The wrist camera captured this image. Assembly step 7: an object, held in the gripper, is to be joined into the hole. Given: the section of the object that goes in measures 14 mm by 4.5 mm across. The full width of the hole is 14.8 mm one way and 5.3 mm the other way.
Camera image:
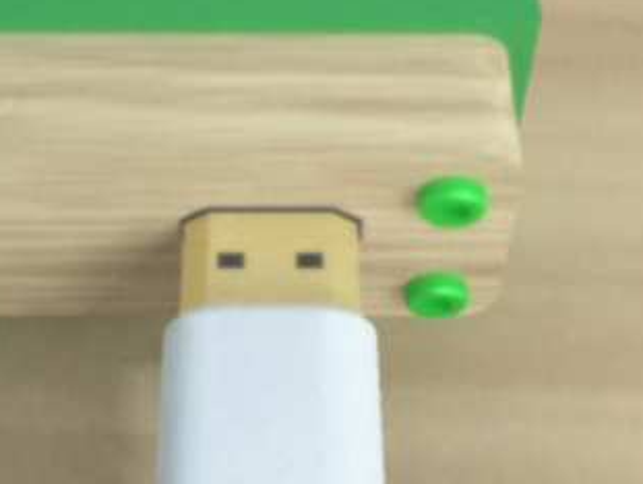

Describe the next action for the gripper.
It's lined up and straight, so guide it straight in.
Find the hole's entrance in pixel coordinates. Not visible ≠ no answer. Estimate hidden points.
(270, 223)
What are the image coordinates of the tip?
(270, 223)
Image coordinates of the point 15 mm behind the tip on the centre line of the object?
(269, 413)
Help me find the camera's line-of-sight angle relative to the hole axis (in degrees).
62°
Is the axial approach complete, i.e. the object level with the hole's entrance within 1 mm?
Yes
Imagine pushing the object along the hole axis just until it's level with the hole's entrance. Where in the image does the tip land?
(270, 221)
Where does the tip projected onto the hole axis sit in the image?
(270, 225)
